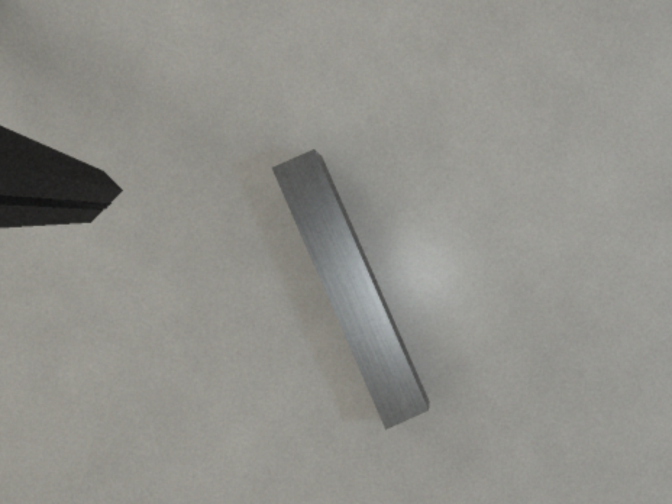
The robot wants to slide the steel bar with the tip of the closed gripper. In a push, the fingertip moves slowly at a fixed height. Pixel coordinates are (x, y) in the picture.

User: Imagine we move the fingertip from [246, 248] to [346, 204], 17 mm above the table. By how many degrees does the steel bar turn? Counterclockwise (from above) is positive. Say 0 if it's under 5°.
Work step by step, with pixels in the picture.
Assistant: In the picture, it goes mostly right.
The center of mass is at [352, 287].
The push's line passes above the center of mass.
Pushing right, above the center of mass, turns it clockwise.
Answer: -24
